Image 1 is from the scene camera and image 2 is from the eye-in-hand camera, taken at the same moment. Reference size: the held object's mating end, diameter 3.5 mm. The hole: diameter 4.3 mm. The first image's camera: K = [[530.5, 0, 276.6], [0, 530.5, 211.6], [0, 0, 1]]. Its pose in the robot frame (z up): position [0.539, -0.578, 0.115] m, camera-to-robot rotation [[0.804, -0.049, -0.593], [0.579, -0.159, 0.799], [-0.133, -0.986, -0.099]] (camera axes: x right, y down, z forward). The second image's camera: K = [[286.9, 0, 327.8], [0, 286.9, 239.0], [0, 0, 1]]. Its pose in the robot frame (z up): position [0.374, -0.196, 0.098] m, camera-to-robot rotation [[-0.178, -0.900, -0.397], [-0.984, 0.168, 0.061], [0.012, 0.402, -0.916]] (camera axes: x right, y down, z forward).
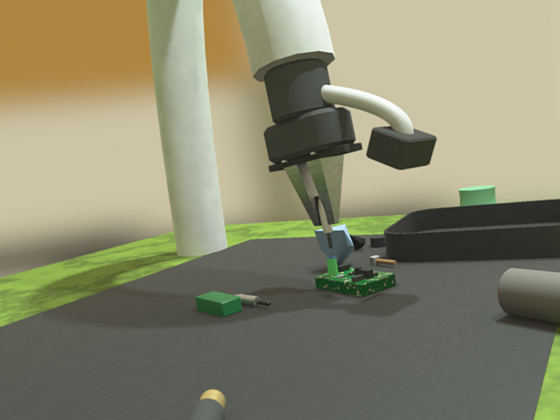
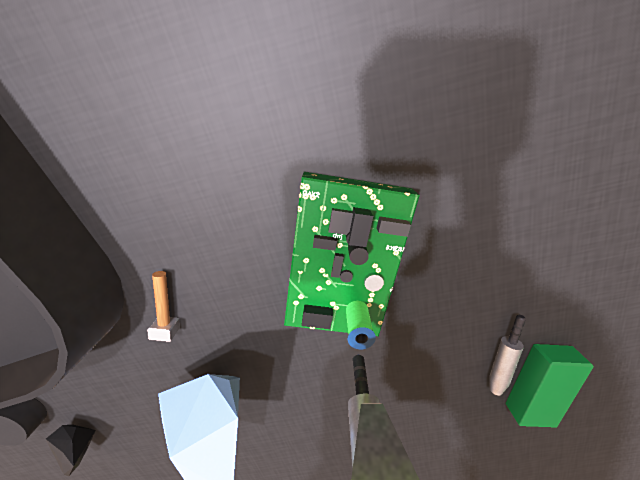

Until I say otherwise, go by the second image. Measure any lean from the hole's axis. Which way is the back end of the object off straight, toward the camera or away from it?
Away from the camera, by 6°.
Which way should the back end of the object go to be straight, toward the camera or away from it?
Toward the camera, by 6°.
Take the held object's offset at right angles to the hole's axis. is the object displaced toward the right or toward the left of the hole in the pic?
toward the left
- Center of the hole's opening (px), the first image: (331, 257)
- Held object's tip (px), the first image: (331, 248)
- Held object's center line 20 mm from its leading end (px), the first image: (326, 225)
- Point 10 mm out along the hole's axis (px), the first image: (329, 246)
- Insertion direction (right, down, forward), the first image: [0.13, 0.99, 0.10]
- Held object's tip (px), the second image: (358, 357)
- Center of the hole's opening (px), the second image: (361, 338)
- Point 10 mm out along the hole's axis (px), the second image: (365, 362)
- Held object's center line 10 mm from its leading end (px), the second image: (361, 388)
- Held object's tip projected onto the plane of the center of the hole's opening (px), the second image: (355, 338)
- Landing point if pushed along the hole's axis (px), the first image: (332, 257)
